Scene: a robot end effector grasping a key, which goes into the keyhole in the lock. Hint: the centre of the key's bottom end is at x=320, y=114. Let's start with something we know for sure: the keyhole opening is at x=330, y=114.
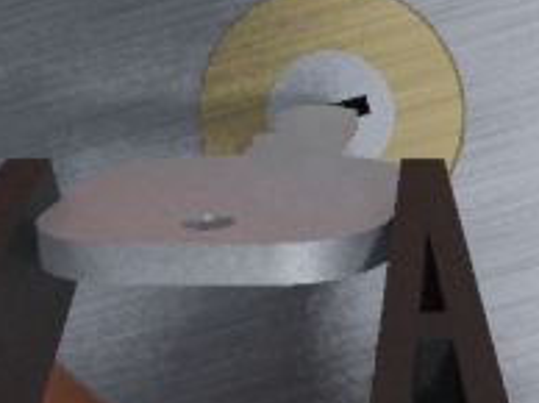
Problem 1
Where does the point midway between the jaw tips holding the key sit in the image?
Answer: x=235, y=217
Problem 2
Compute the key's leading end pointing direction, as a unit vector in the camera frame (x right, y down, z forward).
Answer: [0.04, -0.26, 0.96]
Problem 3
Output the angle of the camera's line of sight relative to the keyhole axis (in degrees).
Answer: 8°
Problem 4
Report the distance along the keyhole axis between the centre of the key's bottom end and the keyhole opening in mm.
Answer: Hard to tell from nearly end-on: roughly 0 to 17 mm. A side view would settle it.
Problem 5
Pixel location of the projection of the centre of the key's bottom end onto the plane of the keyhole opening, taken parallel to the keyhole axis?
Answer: x=336, y=115
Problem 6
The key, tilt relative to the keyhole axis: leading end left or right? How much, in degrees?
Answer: Right, 1°
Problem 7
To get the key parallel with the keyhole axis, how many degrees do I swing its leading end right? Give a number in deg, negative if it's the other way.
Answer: -1
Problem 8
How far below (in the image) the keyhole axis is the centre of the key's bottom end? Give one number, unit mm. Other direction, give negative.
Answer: 0.1
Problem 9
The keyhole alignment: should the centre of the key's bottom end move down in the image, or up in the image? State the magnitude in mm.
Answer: Up, 0.1 mm
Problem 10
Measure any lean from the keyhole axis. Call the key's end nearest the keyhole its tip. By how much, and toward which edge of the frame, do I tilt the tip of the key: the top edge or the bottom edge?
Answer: 12° toward the bottom edge
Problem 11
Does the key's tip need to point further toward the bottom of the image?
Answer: Yes
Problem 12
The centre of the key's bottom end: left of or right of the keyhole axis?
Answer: Right
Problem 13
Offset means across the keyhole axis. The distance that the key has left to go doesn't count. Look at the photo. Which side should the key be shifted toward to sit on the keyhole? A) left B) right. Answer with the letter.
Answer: A
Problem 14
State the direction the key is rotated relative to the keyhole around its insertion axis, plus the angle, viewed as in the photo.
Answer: clockwise, 15°
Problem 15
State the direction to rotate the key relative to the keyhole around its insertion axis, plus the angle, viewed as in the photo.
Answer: counterclockwise, 15°
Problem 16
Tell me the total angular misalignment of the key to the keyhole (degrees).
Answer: 12°
